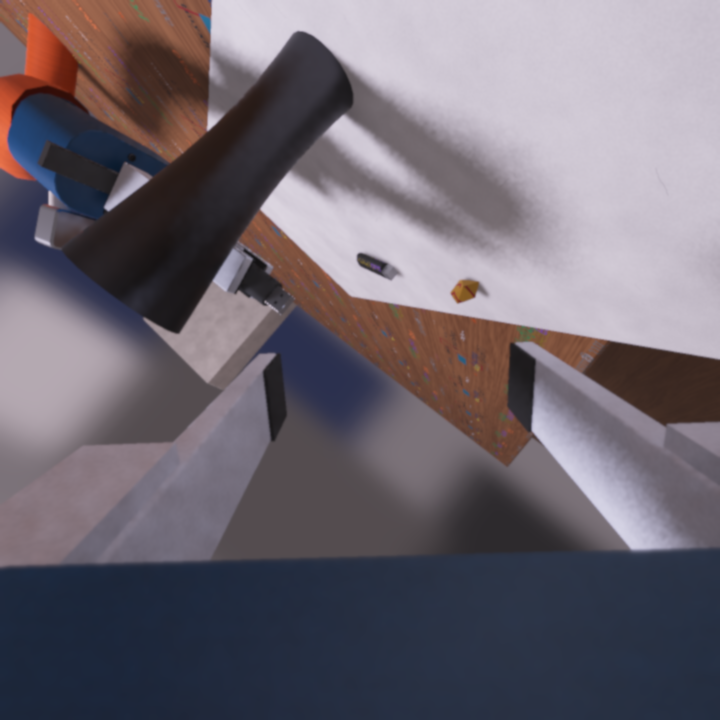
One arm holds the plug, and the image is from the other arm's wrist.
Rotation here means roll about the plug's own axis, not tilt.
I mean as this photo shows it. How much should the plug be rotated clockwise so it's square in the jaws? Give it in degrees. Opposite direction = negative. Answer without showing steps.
-17.9
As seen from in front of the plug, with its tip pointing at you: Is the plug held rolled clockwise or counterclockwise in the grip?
clockwise
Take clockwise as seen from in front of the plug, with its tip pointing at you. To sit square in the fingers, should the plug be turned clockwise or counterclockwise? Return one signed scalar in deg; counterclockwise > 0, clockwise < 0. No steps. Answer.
17.9
